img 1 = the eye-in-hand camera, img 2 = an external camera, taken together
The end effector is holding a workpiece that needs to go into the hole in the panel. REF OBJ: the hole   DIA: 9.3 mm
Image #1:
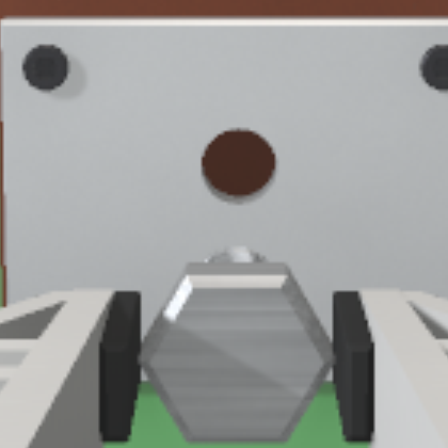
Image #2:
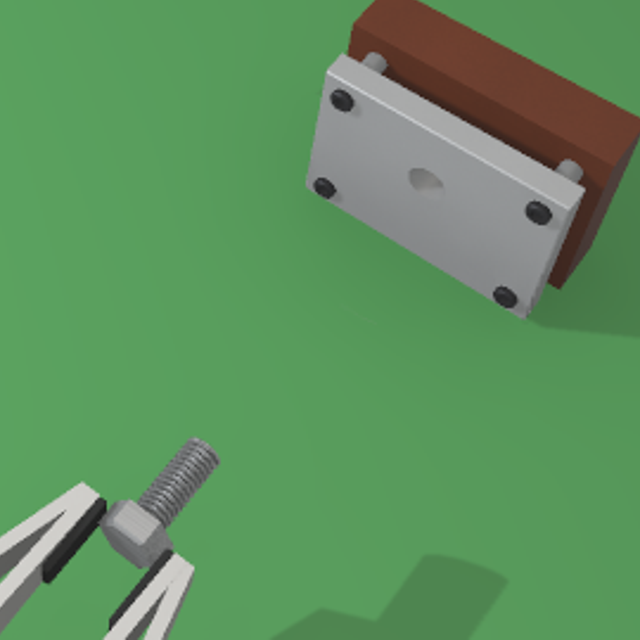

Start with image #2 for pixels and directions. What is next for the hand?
It's lined up and straight, so guide it straight in.
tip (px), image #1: (236, 292)
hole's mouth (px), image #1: (238, 166)
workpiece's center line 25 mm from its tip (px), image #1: (236, 360)
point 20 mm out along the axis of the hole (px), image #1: (239, 189)
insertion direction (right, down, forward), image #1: [0.00, -0.20, 0.98]
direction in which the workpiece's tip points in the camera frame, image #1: [0.00, -0.21, 0.98]
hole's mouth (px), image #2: (426, 183)
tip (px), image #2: (205, 450)
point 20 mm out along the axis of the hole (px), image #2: (378, 243)
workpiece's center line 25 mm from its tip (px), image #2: (127, 544)
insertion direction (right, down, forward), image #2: [0.65, -0.61, 0.46]
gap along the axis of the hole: 82.9 mm
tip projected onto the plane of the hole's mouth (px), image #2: (425, 182)
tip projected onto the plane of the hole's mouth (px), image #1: (235, 164)
